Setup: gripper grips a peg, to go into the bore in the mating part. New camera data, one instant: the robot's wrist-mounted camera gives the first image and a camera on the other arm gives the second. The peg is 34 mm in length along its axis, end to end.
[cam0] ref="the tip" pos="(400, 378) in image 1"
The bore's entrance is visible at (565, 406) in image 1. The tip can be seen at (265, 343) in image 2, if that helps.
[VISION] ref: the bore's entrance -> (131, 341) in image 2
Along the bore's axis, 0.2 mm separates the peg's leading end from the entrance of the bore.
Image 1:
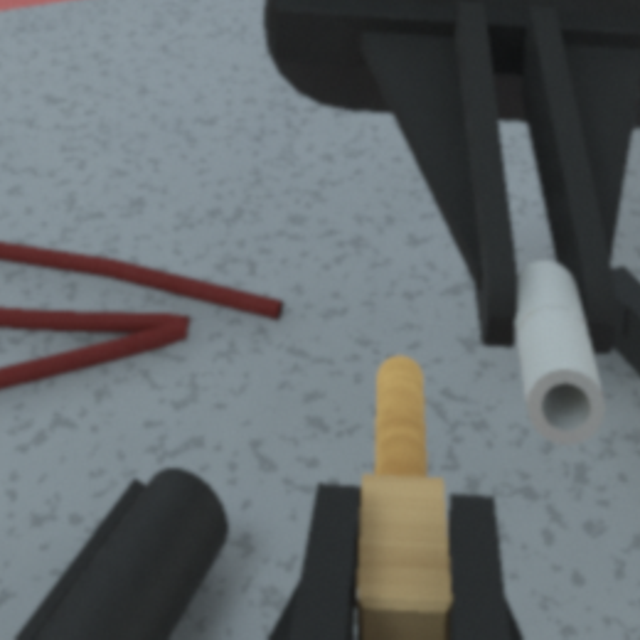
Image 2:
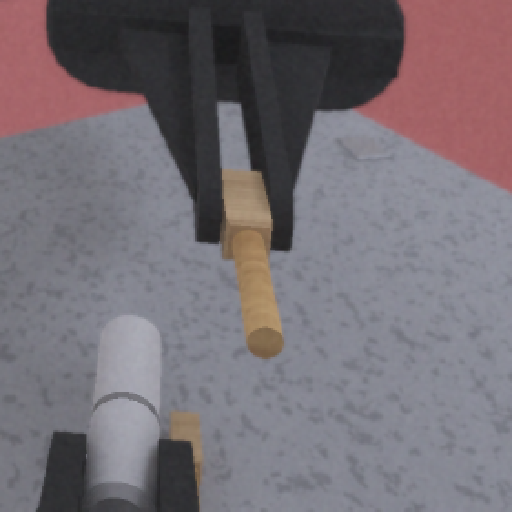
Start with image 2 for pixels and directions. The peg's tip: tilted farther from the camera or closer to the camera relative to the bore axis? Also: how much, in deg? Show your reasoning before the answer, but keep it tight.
Tip at (265, 343)
30 mm back along its center line: (240, 200)
If it were straight, that would be at (247, 201)
The difference has a component of 0.5 px closer to the camera
At about 5.08 px/mm, that's 0.5 / 5.08 = 0.1 mm
Its back end leans asin(0.1 / 30) = 0° that way
Answer: 0°

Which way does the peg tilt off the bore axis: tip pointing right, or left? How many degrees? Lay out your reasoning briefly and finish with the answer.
Tip at (265, 343)
30 mm back along its center line: (240, 200)
If it were straight, that would be at (247, 201)
The difference has a component of 6.6 px left
At about 5.82 px/mm, that's 6.6 / 5.82 = 1.1 mm
Its back end leans asin(1.1 / 30) = 2° that way, so its tip points right
Answer: right, 2°
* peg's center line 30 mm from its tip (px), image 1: (402, 608)
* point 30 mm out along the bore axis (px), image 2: (141, 201)
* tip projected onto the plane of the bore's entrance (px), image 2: (265, 344)
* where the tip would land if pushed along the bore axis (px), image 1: (400, 377)
